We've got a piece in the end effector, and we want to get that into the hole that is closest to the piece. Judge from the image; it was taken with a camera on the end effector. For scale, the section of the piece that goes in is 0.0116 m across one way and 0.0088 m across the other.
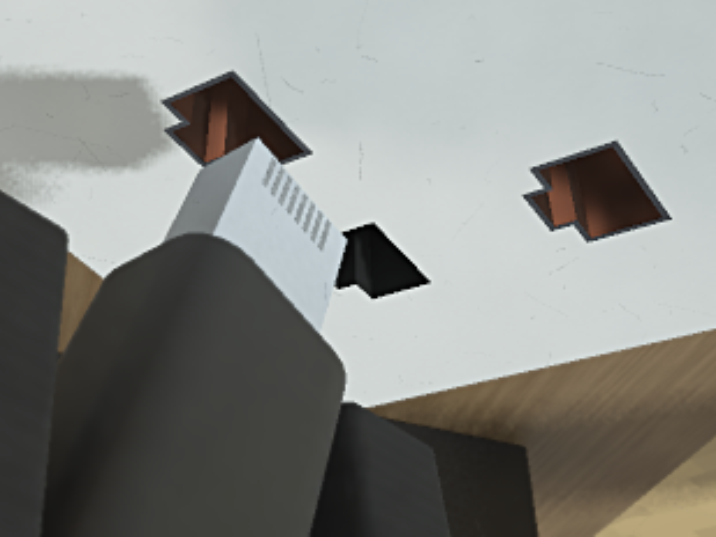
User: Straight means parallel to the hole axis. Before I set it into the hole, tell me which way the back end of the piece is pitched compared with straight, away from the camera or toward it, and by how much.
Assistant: Toward the camera by 14°
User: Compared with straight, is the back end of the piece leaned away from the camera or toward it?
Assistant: Toward the camera
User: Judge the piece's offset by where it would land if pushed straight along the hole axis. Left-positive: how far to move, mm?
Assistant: 3 mm
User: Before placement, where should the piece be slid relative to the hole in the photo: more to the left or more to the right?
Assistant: It should be slid more to the left.
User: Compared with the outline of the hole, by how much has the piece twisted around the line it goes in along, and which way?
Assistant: Anticlockwise, 9°.
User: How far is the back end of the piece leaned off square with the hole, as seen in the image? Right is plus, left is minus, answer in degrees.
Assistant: -13°
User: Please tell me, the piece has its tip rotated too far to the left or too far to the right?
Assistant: Too far to the right.
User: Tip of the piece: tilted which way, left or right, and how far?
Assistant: 13° to the right
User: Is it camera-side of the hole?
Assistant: Yes.
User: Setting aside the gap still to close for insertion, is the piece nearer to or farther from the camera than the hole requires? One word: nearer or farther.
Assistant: nearer
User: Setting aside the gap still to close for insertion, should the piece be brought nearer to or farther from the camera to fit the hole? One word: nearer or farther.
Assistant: farther
